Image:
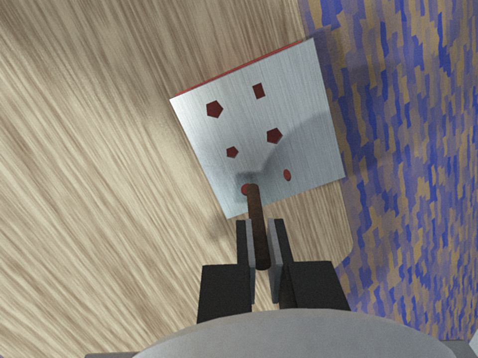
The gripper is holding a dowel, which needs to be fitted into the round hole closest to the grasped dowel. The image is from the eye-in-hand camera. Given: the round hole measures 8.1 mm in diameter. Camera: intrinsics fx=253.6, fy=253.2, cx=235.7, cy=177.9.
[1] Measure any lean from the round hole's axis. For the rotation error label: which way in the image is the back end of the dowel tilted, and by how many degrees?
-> Left, 3°

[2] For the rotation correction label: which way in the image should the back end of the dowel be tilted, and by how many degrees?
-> Right, 3°

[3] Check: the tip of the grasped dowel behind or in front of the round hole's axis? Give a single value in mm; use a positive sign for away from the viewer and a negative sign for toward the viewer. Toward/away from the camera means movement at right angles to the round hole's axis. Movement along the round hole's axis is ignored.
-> -3.9

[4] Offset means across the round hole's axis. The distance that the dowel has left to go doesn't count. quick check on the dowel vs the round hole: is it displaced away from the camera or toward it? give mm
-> toward the camera, 3.9 mm

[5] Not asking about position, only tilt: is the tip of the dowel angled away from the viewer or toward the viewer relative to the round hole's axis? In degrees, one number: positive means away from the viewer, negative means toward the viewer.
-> -10

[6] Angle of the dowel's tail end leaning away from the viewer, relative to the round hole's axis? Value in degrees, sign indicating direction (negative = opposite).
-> +10
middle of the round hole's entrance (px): [247, 189]
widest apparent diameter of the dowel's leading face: 13 px
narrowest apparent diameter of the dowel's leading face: 10 px
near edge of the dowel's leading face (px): [251, 183]
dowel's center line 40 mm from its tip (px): [260, 247]
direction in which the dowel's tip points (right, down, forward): [-0.02, -0.56, 0.83]
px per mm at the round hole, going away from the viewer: 1.6
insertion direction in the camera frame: [-0.04, -0.40, 0.91]
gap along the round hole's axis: 7.4 mm
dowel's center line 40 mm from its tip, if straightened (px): [262, 233]
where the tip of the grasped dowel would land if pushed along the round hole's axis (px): [251, 182]
